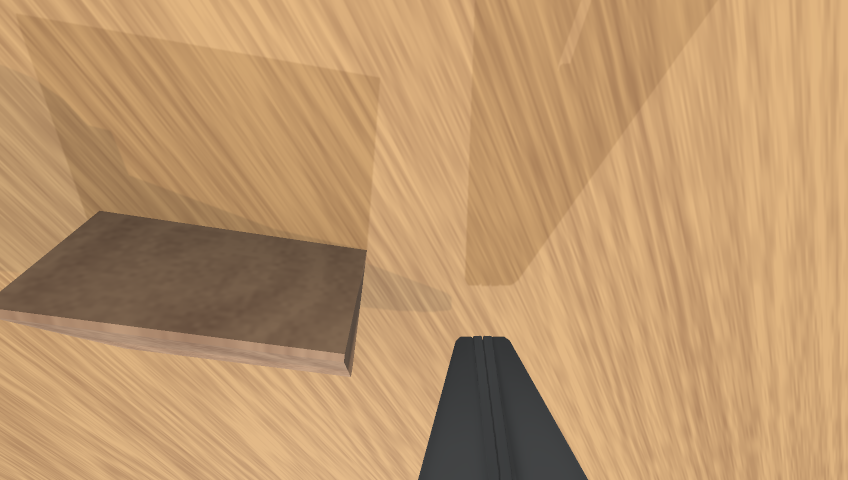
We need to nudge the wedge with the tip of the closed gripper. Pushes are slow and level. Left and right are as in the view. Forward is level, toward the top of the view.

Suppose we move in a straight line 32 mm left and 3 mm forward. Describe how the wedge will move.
It slides along with almost no turn.
